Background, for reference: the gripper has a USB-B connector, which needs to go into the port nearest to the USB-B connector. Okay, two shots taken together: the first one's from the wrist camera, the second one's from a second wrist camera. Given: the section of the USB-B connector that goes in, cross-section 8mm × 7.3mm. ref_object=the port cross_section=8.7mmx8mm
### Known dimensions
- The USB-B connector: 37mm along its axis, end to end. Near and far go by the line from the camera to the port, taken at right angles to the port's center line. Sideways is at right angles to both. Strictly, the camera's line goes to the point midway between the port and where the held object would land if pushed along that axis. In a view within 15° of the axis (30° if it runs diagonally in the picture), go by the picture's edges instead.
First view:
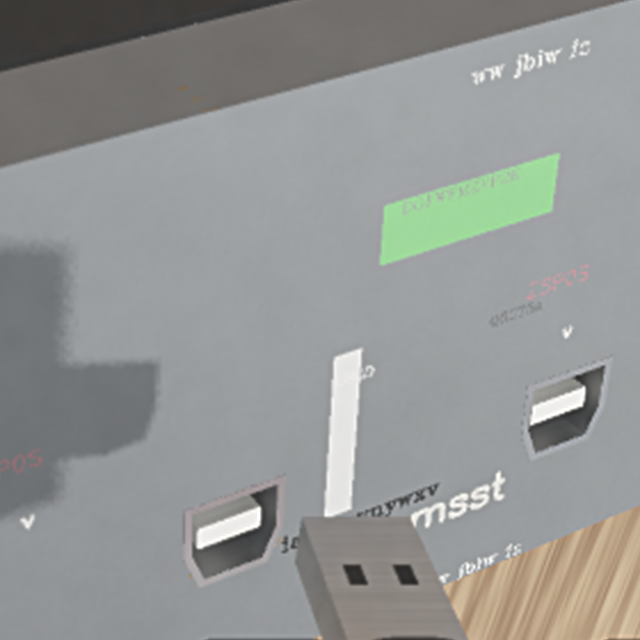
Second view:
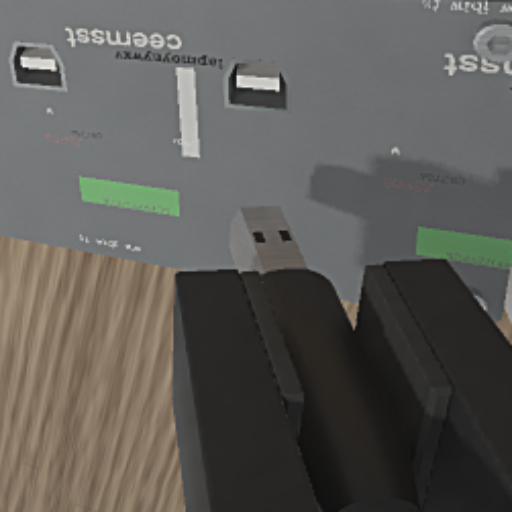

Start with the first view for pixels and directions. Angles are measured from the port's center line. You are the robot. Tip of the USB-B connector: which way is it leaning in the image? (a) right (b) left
a
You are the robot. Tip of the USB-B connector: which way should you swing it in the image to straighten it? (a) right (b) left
b
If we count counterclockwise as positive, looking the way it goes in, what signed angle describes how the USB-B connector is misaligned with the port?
-4°
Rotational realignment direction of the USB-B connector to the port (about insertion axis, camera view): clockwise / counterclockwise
counterclockwise
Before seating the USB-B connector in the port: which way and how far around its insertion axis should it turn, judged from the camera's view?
counterclockwise 4°
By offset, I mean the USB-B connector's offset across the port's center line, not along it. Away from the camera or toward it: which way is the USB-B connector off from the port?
toward
